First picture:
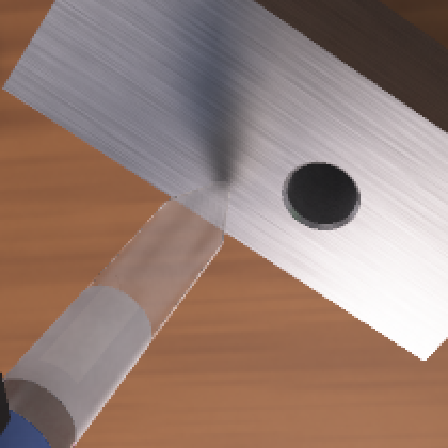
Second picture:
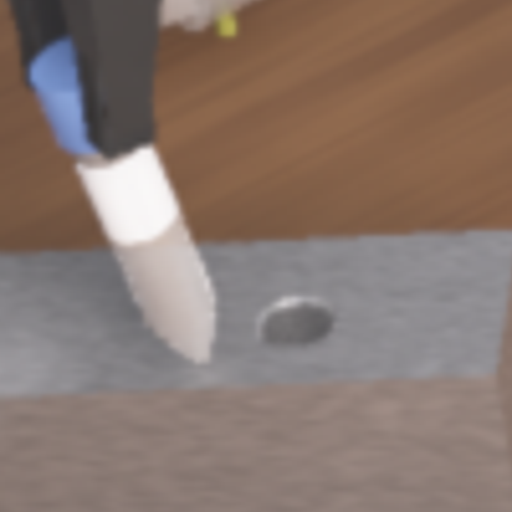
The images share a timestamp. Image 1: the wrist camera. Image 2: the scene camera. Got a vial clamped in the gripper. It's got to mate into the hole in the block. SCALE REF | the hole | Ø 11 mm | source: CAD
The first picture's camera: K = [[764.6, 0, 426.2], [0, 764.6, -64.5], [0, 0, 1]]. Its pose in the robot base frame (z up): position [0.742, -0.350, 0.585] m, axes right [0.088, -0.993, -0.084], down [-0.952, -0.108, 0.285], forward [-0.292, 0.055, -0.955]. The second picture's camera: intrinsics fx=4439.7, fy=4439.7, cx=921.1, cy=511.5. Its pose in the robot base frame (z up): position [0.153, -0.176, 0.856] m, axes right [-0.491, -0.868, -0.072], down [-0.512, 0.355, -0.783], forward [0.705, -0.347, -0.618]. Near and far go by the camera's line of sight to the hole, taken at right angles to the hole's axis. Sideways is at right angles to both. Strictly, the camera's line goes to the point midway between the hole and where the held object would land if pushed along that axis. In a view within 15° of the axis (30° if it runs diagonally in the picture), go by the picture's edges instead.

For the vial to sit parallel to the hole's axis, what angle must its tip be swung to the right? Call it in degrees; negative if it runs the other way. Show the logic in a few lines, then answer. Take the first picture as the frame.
Tip at [223, 188]
30 mm back along its center line: [98, 339]
If it were straight, that would be at [137, 341]
The difference has a component of 37.2 px to the left
At about 8.52 px/mm, that's 37.2 / 8.52 = 4.4 mm
Its back end leans asin(4.4 / 30) = 8° that way, so its tip points to the right
So: -8
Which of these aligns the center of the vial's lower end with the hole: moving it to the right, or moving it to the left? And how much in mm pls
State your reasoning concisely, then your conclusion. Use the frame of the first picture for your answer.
Tip at [223, 188], hole at [321, 196]
Gap along the axis ≈ 0.4 mm
Pushed straight in, it lands at [224, 186]
Its miss has a component of 92.2 px to the left
Scale that way ≈ 6.47 px/mm
Offset = 92.2 / 6.47 = 14.3 mm
So: Right, 14.3 mm
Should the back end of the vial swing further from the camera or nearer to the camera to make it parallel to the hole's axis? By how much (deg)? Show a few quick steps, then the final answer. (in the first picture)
Tip at [223, 188]
30 mm back along its center line: [98, 339]
If it were straight, that would be at [137, 341]
The difference has a component of 16.2 px further from the camera
At about 6.48 px/mm, that's 16.2 / 6.48 = 2.5 mm
Its back end leans asin(2.5 / 30) = 5° that way, so its tip points nearer to the camera
So: Nearer, 5°
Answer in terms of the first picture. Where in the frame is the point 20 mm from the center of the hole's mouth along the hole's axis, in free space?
[287, 291]
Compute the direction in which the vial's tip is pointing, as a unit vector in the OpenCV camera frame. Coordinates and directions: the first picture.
[0.25, -0.29, 0.92]
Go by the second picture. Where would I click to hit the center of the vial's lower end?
[200, 357]
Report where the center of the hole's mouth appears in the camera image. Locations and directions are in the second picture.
[297, 321]
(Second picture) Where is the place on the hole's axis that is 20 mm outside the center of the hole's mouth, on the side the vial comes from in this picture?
[274, 208]
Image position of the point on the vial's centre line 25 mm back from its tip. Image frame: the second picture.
[145, 228]
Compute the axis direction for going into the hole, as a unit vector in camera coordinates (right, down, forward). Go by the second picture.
[0.07, 0.78, 0.62]
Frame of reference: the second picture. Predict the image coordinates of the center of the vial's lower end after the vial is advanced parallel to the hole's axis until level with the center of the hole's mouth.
[201, 359]
